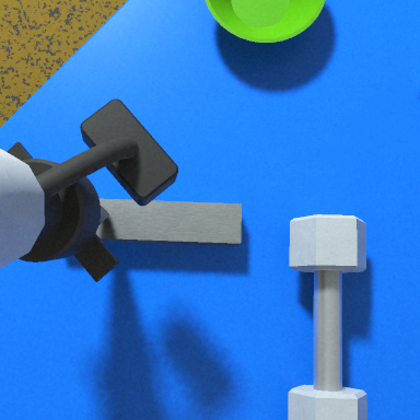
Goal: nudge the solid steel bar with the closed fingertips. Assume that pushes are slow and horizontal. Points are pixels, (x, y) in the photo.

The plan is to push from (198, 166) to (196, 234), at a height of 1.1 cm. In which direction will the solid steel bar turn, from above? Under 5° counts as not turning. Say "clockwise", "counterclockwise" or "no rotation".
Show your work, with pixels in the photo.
In the photo, it goes mostly down.
The center of mass is at (149, 222).
The push's line passes right of the center of mass.
Pushing down, right of the center of mass, turns it clockwise.
Answer: clockwise
